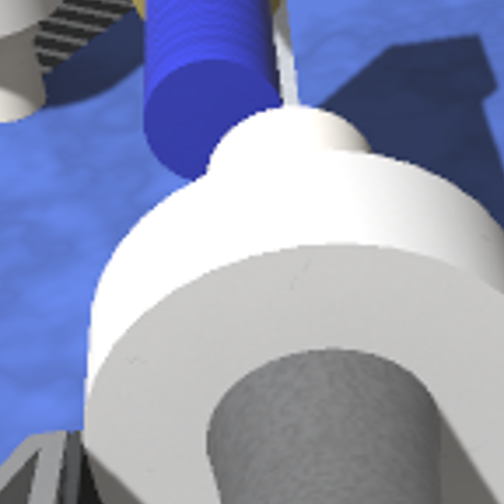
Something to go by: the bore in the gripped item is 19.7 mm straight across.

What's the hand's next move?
Shift the gripped item 9.3 mm left and 6.4 mm to the near side. Then slide it straight on.
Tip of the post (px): (214, 123)
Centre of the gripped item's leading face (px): (292, 182)
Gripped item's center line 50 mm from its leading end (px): (325, 448)
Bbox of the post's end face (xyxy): [143, 59, 285, 184]
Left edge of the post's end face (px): (144, 129)
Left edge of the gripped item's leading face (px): (206, 189)
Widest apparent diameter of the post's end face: 142 px
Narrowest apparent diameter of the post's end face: 124 px
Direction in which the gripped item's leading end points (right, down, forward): [-0.08, -0.67, 0.74]
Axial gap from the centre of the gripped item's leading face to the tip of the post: 5.2 mm
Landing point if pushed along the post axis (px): (289, 160)
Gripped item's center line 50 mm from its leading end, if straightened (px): (326, 447)
